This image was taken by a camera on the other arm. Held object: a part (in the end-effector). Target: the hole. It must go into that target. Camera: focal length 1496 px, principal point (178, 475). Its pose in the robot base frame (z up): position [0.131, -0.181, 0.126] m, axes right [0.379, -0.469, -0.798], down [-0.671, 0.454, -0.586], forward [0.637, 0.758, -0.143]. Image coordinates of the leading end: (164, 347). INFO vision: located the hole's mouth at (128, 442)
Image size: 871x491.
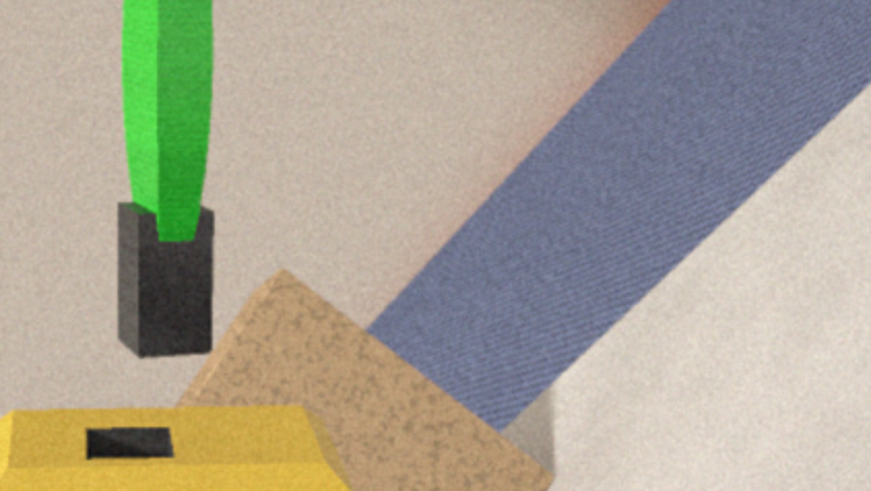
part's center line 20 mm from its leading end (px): (165, 90)
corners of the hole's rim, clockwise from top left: (86, 428), (168, 427), (173, 457), (87, 459)
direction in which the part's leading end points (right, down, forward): [-0.01, 0.95, 0.32]
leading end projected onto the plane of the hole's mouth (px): (163, 443)
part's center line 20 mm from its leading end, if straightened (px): (165, 92)

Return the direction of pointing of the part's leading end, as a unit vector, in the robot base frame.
[-0.43, 0.68, -0.59]

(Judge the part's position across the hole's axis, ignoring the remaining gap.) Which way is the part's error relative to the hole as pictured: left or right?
Right

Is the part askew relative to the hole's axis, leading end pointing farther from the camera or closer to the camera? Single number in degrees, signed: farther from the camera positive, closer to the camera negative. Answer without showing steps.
-3.6

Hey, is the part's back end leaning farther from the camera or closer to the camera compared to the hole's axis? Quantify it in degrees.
farther, 3.6°

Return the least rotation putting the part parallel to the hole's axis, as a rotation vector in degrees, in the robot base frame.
[1, -2, -3]

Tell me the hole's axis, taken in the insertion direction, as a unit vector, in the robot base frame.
[-0.38, 0.71, -0.59]

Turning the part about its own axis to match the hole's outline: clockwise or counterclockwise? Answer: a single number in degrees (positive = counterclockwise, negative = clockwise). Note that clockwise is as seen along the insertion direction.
-13.4
